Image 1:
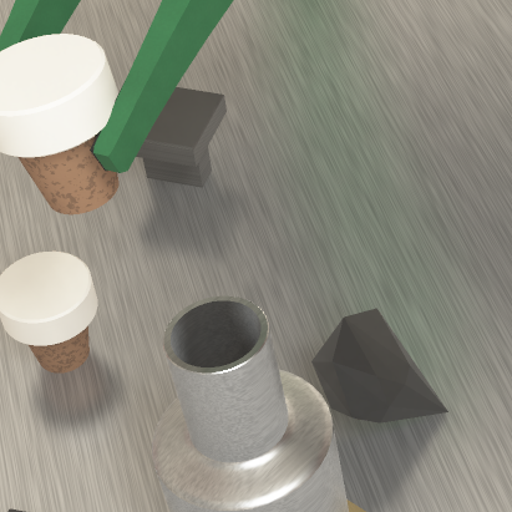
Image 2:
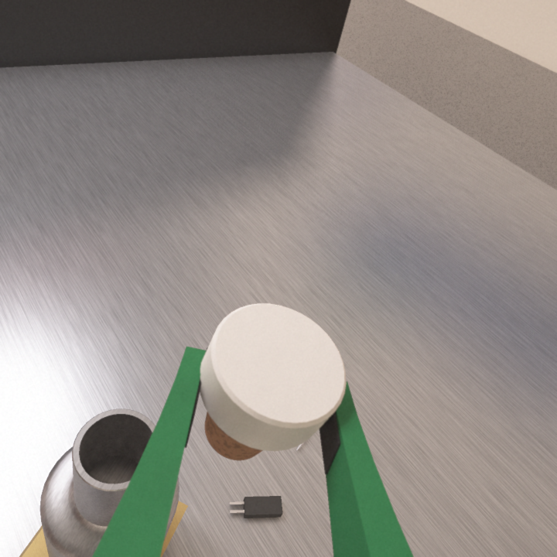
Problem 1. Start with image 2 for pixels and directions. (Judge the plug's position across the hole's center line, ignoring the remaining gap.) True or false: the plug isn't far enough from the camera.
True
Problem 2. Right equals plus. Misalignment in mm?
40.4 mm
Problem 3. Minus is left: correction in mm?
-40.4 mm
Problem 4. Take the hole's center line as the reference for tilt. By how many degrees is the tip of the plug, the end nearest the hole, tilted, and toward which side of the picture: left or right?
4.0° to the left
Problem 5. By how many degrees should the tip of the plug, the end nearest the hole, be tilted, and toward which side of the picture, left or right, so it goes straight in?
4.0° to the right
